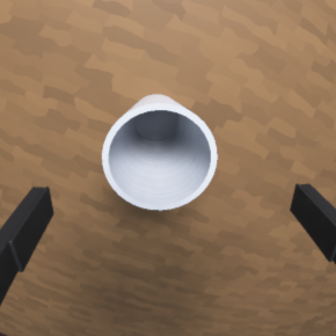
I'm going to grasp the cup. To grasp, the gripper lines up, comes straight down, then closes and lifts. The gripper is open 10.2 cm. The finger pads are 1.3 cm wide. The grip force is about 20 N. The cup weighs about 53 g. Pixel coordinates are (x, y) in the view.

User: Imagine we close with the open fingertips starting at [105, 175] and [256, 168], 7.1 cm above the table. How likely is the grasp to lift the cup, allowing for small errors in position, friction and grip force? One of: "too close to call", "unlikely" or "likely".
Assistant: too close to call
